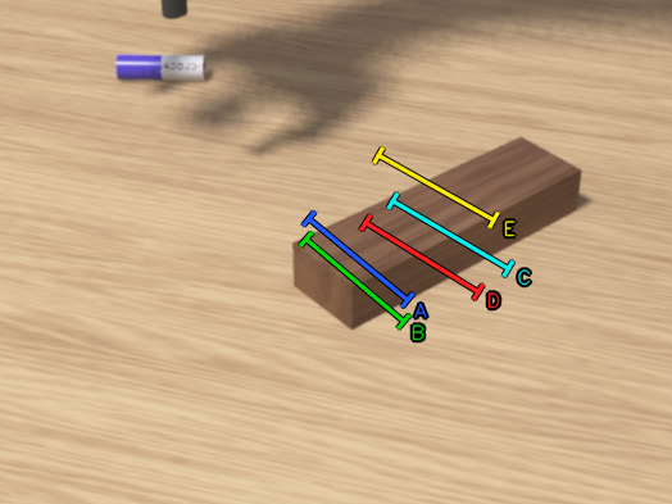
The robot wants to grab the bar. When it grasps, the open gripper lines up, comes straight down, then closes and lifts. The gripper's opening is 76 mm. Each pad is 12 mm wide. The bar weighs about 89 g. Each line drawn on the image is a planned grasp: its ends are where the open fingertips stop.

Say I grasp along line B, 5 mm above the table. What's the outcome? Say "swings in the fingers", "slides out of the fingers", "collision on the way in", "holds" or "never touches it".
holds
